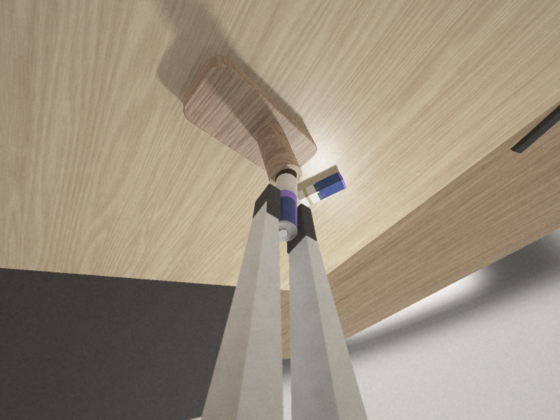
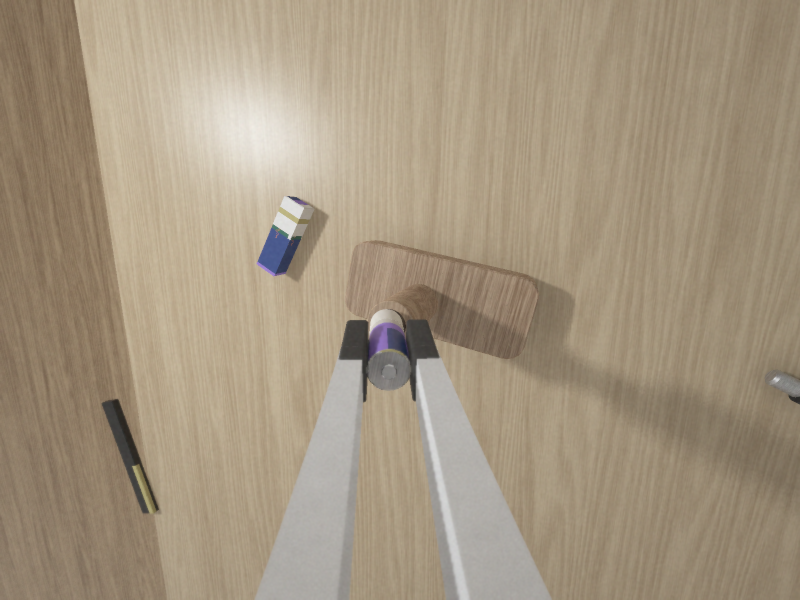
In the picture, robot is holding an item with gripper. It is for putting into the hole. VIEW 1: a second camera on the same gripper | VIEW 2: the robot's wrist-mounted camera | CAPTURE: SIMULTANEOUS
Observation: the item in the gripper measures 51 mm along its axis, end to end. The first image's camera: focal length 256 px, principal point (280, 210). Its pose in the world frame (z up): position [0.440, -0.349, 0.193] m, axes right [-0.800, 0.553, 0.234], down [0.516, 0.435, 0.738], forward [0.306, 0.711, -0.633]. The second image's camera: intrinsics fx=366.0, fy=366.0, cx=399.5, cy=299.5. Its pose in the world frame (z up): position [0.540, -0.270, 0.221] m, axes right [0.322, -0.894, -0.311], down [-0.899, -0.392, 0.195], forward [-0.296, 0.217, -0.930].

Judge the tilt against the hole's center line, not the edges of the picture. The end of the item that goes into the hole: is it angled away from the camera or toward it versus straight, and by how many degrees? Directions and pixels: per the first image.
Away from the camera, 18°
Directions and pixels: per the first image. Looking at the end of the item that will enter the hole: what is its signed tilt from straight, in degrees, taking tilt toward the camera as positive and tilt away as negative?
-18°
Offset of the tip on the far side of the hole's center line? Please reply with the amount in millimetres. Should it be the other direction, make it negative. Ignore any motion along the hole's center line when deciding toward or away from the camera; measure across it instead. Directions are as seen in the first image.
1.2
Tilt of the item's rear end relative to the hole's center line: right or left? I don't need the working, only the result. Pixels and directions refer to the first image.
Left
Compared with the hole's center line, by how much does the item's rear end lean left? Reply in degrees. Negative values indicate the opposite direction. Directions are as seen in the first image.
12
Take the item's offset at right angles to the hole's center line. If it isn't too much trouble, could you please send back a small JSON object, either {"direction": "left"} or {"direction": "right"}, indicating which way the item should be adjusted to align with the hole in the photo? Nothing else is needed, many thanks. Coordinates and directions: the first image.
{"direction": "right"}
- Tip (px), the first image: (286, 182)
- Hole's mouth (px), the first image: (285, 177)
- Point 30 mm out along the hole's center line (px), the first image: (298, 210)
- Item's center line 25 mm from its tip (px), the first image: (285, 203)
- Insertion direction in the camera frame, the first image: [-0.23, -0.74, 0.63]
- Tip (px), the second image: (386, 324)
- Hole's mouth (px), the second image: (389, 325)
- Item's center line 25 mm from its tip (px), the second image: (387, 343)
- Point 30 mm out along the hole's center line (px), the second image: (363, 345)
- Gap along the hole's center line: 3.5 mm
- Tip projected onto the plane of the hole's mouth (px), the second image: (389, 322)
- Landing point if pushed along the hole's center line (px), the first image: (285, 179)
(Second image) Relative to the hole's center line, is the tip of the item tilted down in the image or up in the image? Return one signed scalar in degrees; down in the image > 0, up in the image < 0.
-1
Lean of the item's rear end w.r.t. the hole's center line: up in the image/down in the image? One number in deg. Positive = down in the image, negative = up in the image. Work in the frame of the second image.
1
